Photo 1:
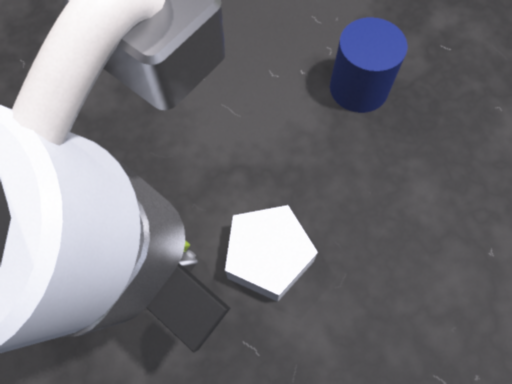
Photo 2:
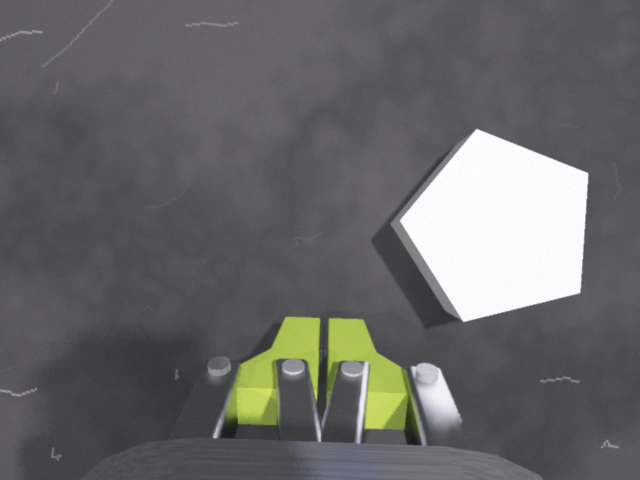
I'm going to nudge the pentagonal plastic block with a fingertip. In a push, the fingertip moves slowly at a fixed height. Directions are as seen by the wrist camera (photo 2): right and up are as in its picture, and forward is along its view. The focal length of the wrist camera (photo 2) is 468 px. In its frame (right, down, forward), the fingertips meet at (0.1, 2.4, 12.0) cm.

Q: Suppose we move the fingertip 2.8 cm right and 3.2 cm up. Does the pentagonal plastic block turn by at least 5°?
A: Yes.

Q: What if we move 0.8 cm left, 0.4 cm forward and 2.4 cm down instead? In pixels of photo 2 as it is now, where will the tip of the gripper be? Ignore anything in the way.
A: (291, 422)
